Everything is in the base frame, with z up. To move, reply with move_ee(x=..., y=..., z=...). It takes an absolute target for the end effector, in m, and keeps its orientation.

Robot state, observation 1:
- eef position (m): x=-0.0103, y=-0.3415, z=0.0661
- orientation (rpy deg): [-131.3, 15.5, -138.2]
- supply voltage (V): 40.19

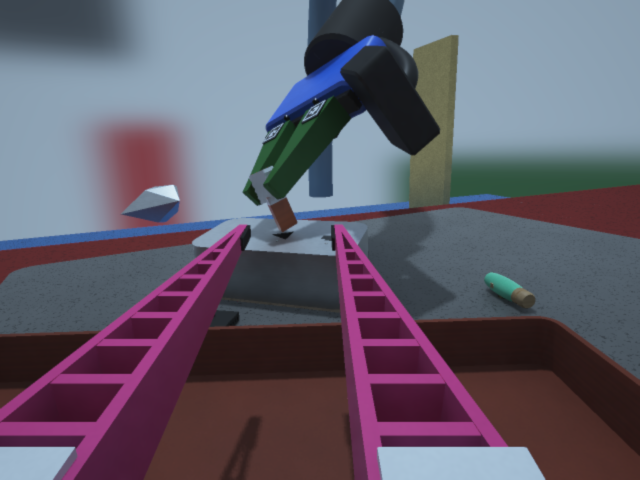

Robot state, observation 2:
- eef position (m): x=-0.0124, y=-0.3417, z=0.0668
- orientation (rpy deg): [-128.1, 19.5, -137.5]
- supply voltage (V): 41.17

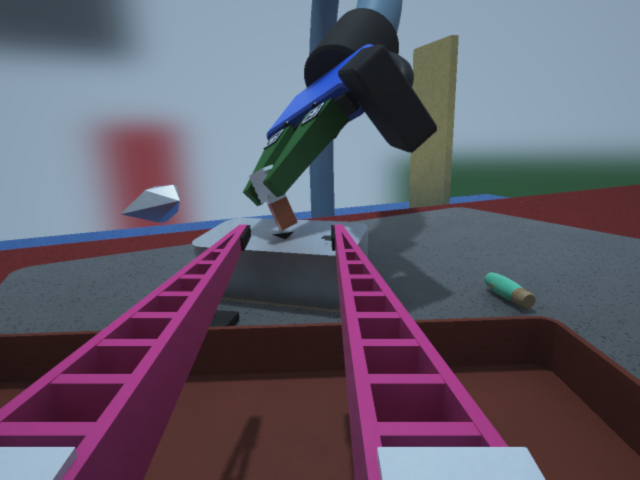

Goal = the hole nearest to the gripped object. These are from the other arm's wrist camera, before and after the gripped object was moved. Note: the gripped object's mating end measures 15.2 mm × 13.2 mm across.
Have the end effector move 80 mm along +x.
move_ee(x=0.0676, y=-0.3417, z=0.0668)
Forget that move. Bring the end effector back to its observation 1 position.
move_ee(x=-0.0103, y=-0.3415, z=0.0661)
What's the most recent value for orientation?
[-128.1, 19.5, -137.5]
